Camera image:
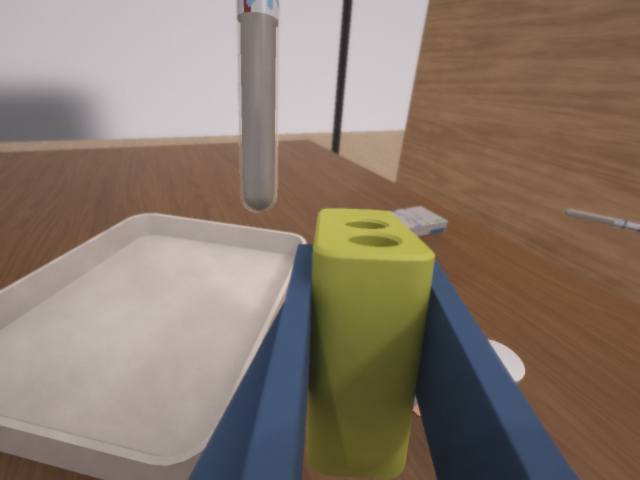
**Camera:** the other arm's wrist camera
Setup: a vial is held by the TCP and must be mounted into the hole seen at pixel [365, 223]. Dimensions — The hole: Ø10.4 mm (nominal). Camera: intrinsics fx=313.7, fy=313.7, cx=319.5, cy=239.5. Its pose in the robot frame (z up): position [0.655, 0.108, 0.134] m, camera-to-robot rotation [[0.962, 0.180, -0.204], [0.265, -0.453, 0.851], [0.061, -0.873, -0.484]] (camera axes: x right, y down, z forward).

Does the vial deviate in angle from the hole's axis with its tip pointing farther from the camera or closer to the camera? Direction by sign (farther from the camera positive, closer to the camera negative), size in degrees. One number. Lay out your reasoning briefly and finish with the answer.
If it were straight, the vial would be seen about 79° from end-on
It's seen about 80° from end-on
Its tail end leans 80 - 79 = 1° farther from the camera, so its tip points closer to the camera
Answer: -1
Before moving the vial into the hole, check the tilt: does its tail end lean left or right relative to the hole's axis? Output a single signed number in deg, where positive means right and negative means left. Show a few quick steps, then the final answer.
Tip at (258,212)
30 mm back along its center line: (258,93)
If it were straight, that would be at (256,93)
The difference has a component of 1.3 px right
At about 4.05 px/mm, that's 1.3 / 4.05 = 0.3 mm
Its tail end leans asin(0.3 / 30) = 1° that way, so its tip points left
Answer: 1
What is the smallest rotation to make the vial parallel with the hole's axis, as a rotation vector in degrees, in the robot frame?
[1, 0, 0]
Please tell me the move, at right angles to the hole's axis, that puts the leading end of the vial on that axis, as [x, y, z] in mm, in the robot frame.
[29.1, -0.3, 2.6]
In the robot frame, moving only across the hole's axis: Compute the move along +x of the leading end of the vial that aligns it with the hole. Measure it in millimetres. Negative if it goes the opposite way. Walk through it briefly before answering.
Move right ≈ 27.9 mm, along [0.96, 0.28, 0.02]
Move farther from the camera ≈ -8.7 mm, along [-0.27, 0.94, -0.23]
x: 27.9 × 0.96 + -8.7 × -0.27 = 29.1 mm
Answer: 29.1
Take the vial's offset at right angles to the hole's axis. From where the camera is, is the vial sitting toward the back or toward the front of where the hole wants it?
back
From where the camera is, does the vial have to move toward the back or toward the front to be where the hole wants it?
front
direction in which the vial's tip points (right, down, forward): [-0.05, 0.97, 0.25]
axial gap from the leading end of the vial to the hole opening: 0.2 mm
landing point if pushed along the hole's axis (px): (258,213)
